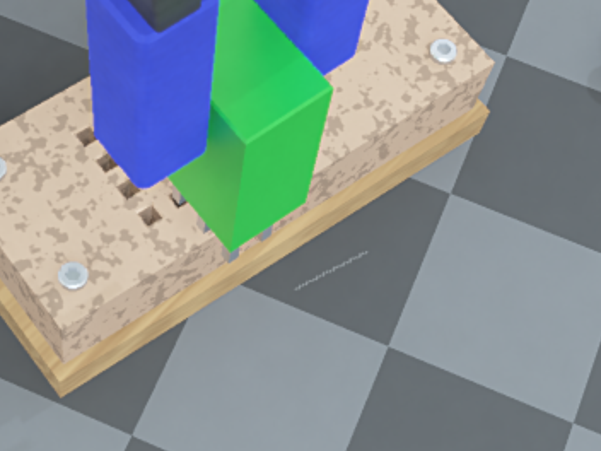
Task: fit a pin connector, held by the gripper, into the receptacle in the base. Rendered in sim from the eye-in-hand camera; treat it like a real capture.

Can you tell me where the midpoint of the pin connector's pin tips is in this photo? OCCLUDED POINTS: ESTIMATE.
[208, 201]
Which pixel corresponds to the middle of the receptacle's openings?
[133, 165]
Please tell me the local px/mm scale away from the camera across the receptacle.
6.2
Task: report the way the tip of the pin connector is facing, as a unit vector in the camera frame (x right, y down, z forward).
[0.00, 0.36, 0.93]
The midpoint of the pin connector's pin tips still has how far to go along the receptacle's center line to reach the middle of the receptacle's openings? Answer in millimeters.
13.7 mm
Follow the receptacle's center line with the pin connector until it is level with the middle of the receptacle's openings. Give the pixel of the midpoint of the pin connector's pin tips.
[200, 252]
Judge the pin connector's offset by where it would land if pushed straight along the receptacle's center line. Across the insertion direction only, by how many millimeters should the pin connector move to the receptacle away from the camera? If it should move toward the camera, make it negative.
+12.3 mm
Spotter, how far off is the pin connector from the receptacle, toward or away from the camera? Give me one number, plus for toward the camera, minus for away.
+12.3 mm
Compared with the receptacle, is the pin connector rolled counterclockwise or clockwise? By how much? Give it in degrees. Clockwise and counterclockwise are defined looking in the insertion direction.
Counterclockwise, 1 degree
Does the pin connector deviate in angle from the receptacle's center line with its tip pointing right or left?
Right
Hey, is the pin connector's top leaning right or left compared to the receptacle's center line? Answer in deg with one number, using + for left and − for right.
2
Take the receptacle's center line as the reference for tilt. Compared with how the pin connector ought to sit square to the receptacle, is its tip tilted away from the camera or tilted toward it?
Away from the camera
